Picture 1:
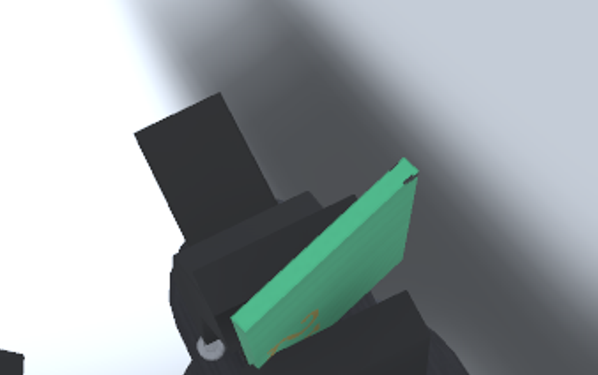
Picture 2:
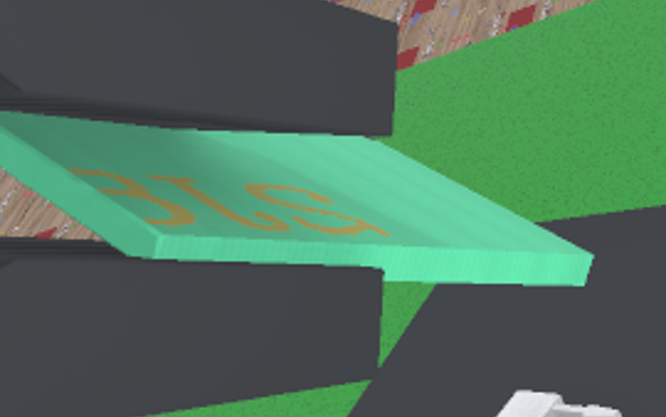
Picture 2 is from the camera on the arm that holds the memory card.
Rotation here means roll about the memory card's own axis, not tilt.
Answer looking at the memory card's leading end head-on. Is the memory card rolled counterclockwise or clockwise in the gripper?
Counterclockwise
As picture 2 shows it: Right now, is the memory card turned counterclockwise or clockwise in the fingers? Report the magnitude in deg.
Clockwise, 18°
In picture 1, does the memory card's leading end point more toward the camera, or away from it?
Toward
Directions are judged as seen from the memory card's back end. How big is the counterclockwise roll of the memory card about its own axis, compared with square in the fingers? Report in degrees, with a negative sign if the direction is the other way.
-18
